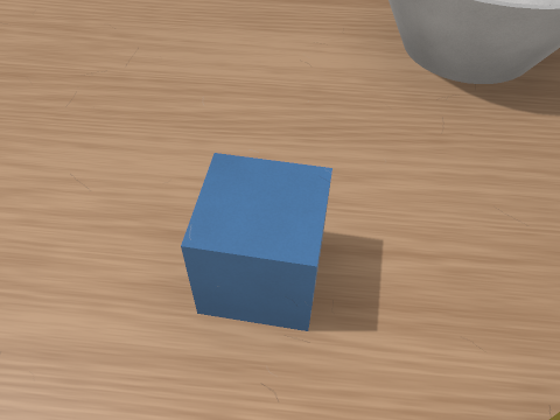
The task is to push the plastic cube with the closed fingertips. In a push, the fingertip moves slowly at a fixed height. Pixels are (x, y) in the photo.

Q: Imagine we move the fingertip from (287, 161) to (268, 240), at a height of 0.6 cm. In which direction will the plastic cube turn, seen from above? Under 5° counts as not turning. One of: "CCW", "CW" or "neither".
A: neither
